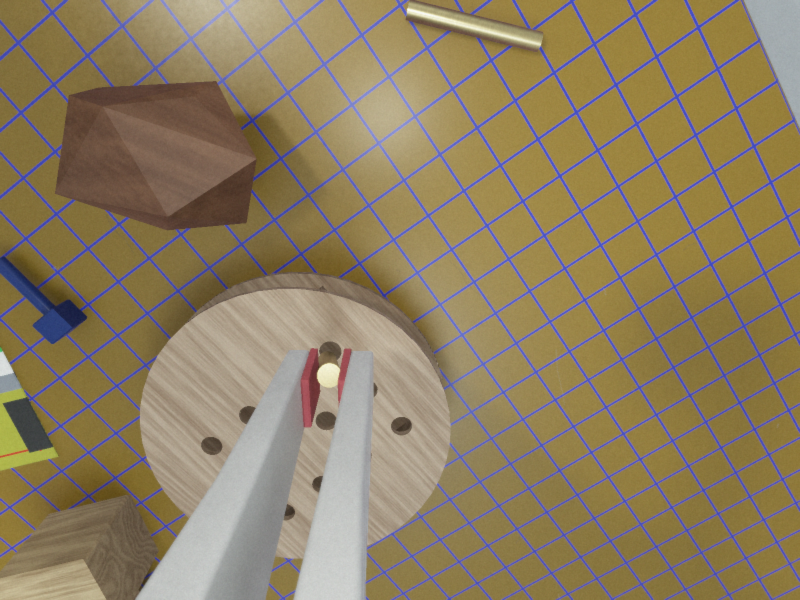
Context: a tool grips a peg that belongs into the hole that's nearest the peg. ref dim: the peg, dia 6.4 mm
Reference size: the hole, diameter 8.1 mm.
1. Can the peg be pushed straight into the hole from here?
Not yet. Swing the peg's rear end 21 deg away from the camera, pivoting on its leading end. Then slide it straight in.
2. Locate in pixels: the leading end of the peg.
[327, 360]
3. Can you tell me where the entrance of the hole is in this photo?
[330, 351]
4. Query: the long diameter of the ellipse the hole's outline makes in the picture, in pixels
22
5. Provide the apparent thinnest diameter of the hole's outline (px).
20
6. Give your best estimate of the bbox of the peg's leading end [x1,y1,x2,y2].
[318, 351, 336, 369]
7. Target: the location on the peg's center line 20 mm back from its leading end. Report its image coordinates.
[328, 366]
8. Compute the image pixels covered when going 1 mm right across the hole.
2.8
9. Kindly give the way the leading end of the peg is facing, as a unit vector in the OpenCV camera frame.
[-0.14, 0.02, 0.99]
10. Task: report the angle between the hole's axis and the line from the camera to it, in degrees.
24
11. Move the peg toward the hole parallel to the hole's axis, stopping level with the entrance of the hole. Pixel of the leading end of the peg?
[329, 351]
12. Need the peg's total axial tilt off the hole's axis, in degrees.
21
